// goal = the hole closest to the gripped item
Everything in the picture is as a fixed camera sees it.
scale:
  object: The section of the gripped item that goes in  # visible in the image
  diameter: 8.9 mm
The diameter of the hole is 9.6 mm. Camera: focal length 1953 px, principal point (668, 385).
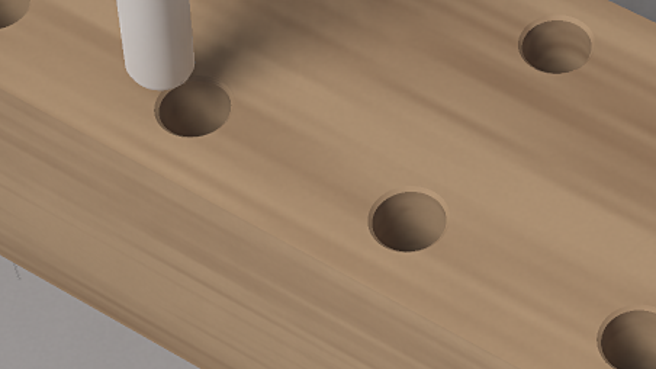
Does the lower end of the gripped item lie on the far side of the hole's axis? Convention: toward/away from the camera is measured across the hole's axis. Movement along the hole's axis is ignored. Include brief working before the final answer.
Lower end at (160, 67), hole at (194, 106)
Gap along the axis ≈ 6.5 mm
Pushed straight in, it lands at (170, 99)
Its miss has a component of 13.1 px away from the camera
Scale that way ≈ 5.72 px/mm
Offset = 13.1 / 5.72 = 2.3 mm
Final answer: Yes
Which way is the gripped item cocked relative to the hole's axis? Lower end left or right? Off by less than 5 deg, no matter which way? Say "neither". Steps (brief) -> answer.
Lower end at (160, 67)
10 mm back along its center line: (154, 15)
If it were straight, that would be at (144, 15)
The difference has a component of 9.7 px right
At about 8.01 px/mm, that's 9.7 / 8.01 = 1.2 mm
Its top leans asin(1.2 / 10) = 7° that way, so its lower end points left
Final answer: Left
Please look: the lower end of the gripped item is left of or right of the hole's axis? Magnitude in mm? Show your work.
Lower end at (160, 67), hole at (194, 106)
Gap along the axis ≈ 6.5 mm
Pushed straight in, it lands at (170, 99)
Its miss has a component of 20.7 px left
Scale that way ≈ 7.59 px/mm
Offset = 20.7 / 7.59 = 2.7 mm
Final answer: Left, 2.7 mm
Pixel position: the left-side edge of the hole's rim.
(158, 115)
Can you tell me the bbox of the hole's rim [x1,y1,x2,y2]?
[158, 78, 230, 134]
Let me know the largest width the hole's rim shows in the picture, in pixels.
73 px
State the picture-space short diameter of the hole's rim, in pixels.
55 px
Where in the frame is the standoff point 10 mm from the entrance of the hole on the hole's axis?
(179, 56)
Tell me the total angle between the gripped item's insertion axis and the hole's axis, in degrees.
7 deg
